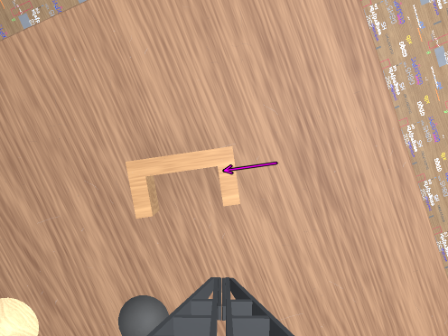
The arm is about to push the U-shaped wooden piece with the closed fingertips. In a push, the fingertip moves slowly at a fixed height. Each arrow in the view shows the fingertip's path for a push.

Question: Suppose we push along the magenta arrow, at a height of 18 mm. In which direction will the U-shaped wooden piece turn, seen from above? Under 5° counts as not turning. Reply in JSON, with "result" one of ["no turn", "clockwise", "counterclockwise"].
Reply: {"result": "no turn"}
